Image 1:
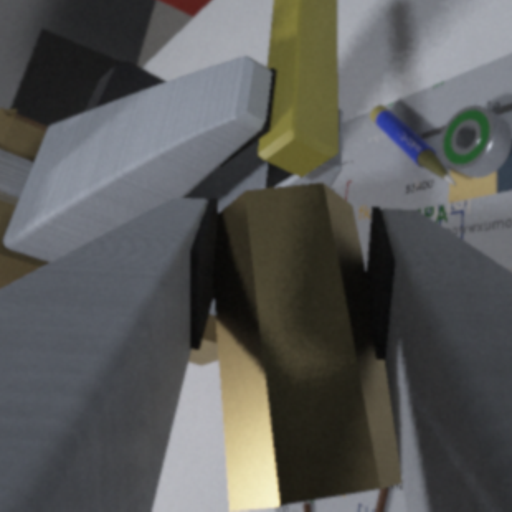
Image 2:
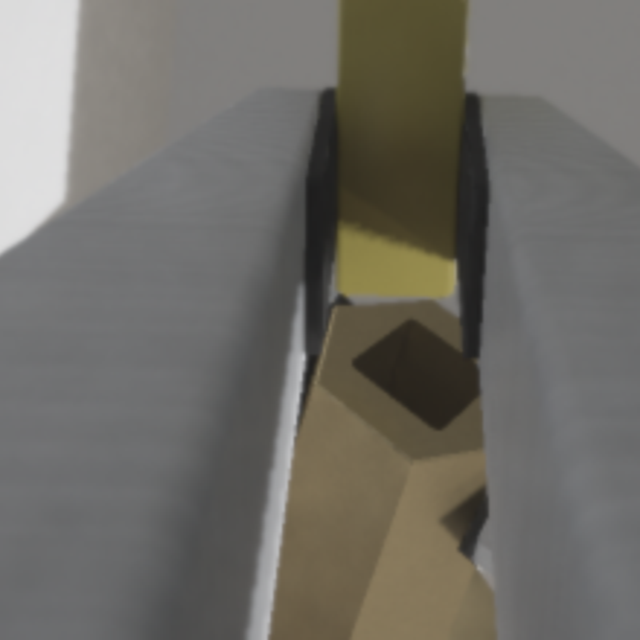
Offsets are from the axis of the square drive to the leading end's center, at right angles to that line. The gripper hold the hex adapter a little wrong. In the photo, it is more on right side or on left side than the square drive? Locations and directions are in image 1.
Left side
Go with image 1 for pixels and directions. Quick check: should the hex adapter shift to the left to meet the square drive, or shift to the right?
It should shift to the right.
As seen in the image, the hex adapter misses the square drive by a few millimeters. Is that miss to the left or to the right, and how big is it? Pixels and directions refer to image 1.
To the left, 2.7 mm
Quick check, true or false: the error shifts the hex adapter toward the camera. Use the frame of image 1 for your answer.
True
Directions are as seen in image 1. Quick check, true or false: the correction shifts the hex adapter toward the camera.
False
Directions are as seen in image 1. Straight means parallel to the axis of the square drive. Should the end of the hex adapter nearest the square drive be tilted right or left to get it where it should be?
right
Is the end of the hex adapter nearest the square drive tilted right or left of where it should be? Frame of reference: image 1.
left
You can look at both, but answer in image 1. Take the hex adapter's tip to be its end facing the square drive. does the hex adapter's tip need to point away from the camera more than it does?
yes
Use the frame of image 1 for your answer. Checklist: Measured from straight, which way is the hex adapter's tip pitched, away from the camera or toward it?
The tip is pitched 8.5° toward the camera.
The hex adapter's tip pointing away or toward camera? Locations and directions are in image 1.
toward
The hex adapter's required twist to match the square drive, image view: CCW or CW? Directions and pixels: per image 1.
CW
